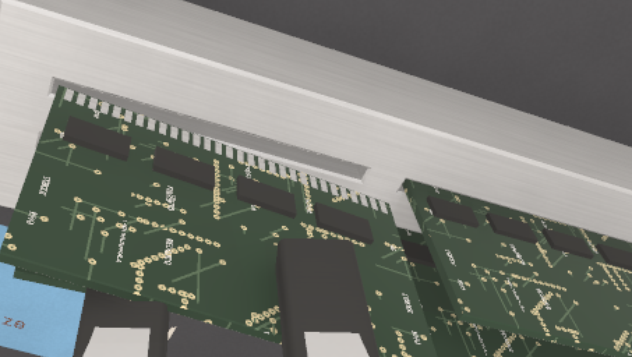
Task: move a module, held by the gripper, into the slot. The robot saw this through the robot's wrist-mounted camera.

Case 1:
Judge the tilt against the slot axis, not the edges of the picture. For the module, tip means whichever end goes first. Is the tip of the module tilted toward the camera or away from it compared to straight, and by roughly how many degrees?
Away from the camera, 2°
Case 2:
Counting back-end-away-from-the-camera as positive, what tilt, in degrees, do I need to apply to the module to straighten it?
2 degrees
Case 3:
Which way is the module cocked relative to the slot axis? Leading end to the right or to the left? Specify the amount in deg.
right, 3°
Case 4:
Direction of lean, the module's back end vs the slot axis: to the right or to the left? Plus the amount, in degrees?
left, 3°
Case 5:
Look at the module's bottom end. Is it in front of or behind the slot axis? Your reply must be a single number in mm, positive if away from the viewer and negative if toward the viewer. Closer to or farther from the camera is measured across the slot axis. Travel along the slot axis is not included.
-4.5
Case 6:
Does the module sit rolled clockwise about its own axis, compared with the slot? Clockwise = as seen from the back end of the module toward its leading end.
yes
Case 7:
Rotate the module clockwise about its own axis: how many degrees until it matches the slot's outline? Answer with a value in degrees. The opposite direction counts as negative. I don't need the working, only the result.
-3
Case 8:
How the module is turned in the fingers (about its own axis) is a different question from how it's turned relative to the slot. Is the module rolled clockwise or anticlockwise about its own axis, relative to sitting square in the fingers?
clockwise
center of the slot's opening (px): (217, 133)
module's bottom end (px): (231, 150)
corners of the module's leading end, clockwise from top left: (65, 86), (383, 201), (379, 207), (62, 95)
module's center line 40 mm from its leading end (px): (237, 309)
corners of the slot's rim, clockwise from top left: (54, 79), (368, 169), (361, 181), (50, 94)
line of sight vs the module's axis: 31°
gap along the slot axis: 13.3 mm
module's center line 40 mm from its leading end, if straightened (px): (252, 315)
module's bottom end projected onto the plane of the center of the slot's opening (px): (226, 112)
